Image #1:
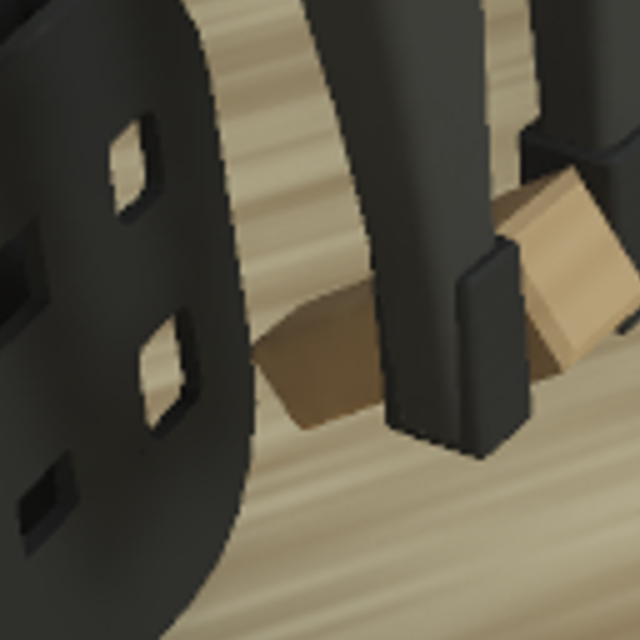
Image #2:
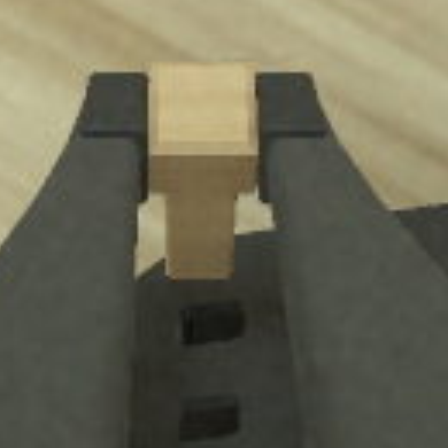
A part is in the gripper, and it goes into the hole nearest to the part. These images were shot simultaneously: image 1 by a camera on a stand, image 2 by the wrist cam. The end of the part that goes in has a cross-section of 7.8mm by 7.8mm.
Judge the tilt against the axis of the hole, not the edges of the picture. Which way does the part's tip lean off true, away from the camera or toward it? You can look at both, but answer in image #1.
Away
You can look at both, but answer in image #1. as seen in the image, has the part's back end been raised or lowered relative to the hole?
it's been raised.
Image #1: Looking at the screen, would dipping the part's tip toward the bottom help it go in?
No
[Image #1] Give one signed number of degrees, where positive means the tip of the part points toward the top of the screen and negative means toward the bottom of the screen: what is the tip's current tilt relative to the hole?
-18
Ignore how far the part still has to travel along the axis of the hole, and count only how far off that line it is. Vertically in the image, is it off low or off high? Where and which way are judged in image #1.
High
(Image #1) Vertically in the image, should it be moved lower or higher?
Lower
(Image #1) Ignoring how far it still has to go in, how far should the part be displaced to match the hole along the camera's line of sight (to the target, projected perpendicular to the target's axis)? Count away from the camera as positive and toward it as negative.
+2.2 mm
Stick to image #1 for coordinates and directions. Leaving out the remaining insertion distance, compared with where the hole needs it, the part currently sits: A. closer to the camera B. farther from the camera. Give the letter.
A
